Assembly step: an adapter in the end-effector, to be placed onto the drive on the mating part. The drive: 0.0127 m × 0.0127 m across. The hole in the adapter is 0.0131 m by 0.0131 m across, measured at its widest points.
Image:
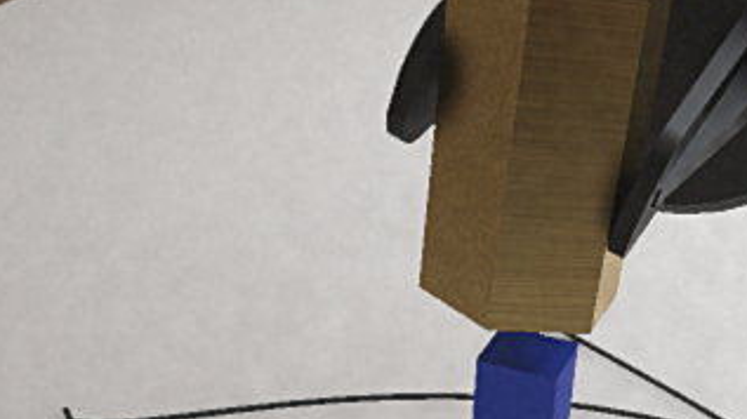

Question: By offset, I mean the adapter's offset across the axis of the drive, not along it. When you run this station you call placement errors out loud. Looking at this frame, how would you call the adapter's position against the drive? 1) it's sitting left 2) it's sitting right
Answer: 1
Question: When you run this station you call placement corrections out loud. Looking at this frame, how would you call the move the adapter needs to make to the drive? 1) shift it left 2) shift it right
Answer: 2
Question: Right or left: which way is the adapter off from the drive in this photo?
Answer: It's off to the left.
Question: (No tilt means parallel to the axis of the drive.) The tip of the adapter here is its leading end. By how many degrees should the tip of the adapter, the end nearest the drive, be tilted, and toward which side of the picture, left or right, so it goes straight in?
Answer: 3° to the right
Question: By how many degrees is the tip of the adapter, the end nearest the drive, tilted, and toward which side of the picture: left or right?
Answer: 3° to the left
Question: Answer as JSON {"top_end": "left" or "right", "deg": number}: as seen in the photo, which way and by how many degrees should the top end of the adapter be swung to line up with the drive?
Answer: {"top_end": "left", "deg": 3}
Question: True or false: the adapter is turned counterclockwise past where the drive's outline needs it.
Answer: True
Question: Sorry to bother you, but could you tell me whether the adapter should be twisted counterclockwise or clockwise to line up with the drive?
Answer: Clockwise
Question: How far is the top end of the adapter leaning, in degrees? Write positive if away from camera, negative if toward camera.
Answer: +2°
